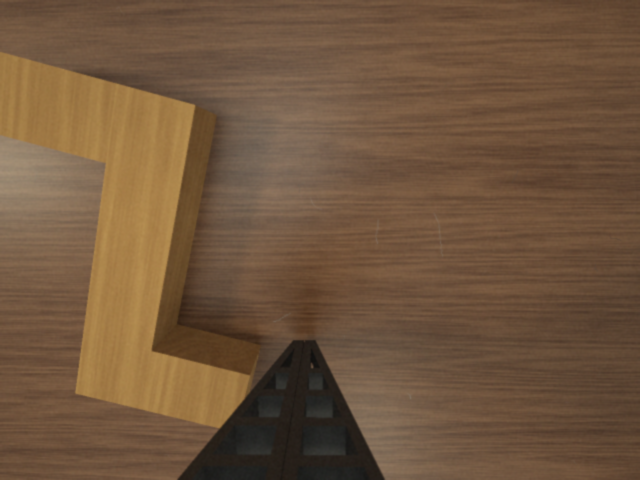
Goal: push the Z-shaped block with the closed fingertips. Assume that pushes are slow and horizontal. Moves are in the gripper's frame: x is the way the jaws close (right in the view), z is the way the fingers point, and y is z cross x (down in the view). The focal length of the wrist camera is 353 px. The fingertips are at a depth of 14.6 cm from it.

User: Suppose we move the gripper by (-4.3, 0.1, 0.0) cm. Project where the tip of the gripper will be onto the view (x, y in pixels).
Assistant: (202, 347)

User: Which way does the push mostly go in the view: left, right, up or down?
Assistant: left

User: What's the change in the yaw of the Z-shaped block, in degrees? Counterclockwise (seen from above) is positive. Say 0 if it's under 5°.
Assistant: -14
